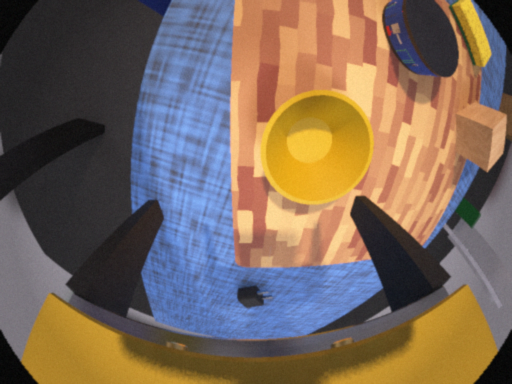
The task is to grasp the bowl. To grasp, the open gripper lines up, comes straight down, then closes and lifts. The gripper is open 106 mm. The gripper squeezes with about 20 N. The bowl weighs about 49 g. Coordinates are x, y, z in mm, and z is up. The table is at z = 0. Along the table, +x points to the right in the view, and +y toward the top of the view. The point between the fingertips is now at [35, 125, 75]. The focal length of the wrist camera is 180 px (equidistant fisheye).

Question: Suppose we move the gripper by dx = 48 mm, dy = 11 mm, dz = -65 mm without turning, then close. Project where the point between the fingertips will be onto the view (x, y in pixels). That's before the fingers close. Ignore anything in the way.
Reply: [314, 149]

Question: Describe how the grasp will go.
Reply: It's held firmly, and lifts cleanly.
